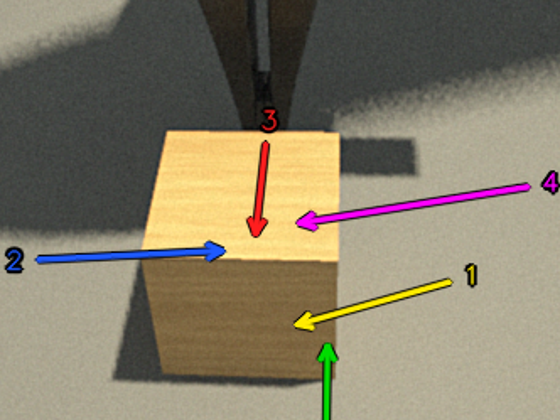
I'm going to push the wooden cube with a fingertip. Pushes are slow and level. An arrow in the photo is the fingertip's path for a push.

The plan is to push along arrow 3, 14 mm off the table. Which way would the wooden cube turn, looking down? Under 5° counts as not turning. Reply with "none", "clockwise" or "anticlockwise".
none
